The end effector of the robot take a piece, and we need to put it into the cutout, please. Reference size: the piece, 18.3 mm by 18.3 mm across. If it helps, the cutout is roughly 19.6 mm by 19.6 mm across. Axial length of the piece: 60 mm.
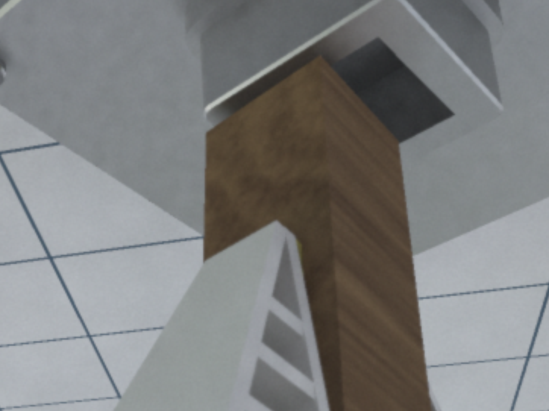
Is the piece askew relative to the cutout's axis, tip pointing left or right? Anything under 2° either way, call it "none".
none
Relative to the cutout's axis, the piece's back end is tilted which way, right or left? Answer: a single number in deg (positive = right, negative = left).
-1
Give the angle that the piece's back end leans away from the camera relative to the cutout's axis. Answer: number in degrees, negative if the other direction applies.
-9
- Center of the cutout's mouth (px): [352, 114]
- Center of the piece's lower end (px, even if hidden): [301, 131]
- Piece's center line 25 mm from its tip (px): [308, 270]
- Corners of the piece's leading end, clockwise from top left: [217, 127], [317, 60], [386, 135], [287, 193]
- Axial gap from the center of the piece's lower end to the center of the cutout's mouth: 2 mm
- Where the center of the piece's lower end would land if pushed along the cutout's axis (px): [300, 120]
